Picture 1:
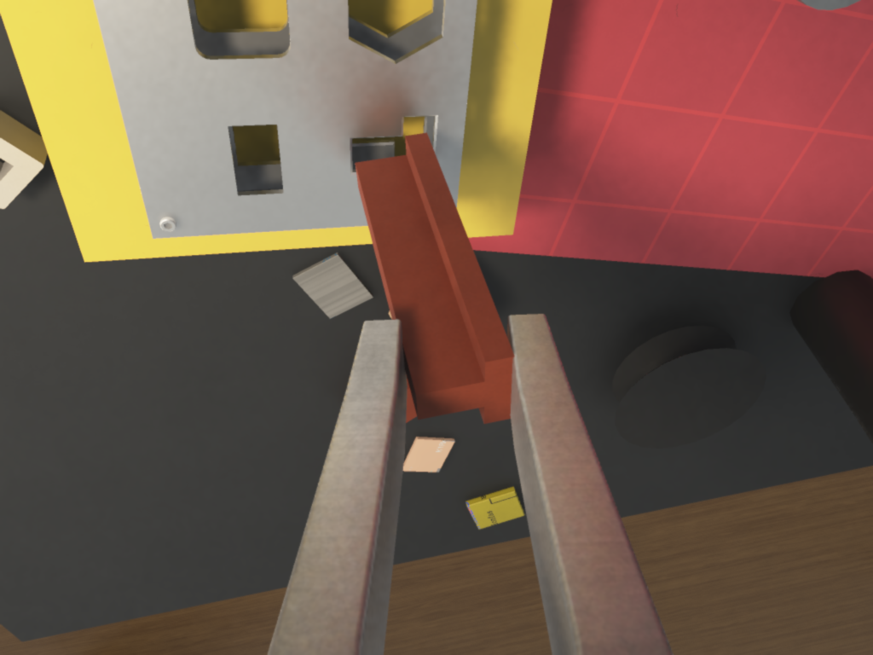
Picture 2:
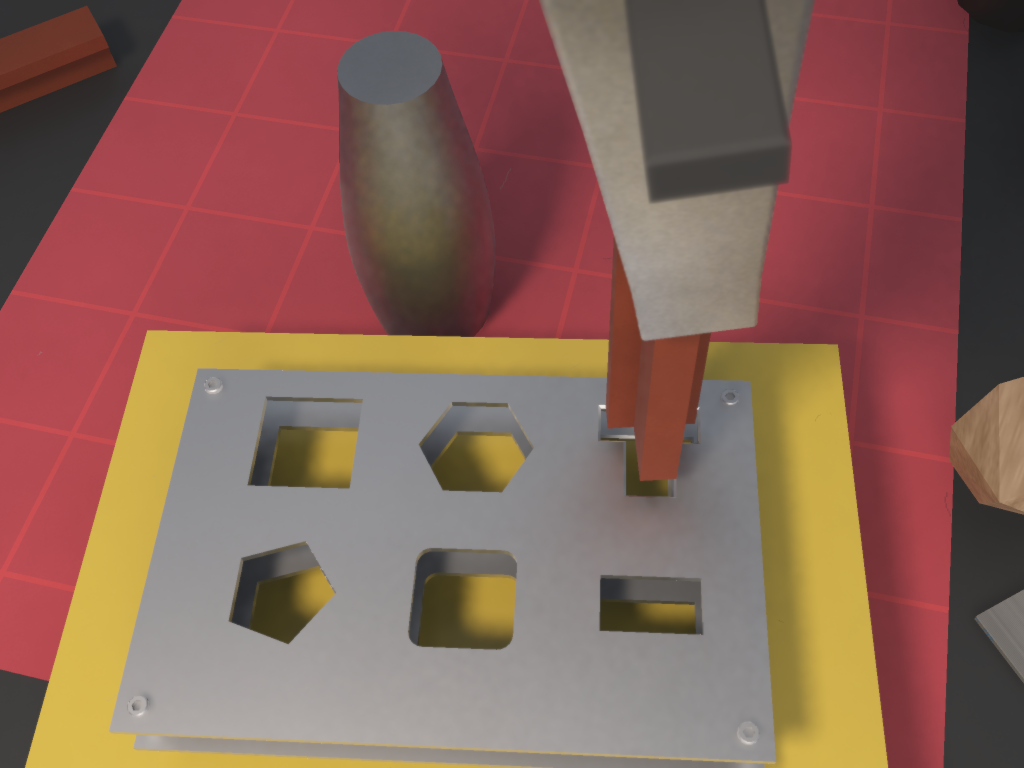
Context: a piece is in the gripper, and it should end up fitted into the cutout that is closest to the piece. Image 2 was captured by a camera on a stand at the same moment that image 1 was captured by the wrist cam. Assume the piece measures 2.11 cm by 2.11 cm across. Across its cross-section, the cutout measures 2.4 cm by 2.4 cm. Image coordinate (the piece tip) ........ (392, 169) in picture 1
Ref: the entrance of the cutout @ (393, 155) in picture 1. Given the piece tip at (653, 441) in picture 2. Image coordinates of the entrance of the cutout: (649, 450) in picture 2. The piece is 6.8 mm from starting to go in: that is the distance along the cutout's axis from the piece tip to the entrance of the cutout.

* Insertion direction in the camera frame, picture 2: [0.04, 0.52, 0.85]
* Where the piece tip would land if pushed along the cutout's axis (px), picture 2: (651, 454)
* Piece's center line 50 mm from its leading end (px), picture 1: (429, 284)
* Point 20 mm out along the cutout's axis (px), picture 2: (654, 409)
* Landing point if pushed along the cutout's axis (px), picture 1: (389, 156)
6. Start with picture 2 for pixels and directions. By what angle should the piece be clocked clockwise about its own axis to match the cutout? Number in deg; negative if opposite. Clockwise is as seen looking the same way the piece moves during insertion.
5
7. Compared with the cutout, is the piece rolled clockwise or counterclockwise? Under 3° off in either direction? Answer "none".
Counterclockwise
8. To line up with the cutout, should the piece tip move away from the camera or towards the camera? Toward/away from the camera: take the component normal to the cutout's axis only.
Away
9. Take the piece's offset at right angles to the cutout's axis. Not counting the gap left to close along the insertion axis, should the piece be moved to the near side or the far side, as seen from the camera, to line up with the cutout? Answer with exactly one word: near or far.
far
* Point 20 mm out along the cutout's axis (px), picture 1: (403, 195)
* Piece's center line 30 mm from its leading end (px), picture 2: (661, 370)
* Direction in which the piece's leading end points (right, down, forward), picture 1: [-0.22, -0.70, 0.68]
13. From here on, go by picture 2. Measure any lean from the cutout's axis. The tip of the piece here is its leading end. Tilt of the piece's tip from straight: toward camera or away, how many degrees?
Toward, 2°
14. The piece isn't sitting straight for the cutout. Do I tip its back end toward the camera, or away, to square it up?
Toward
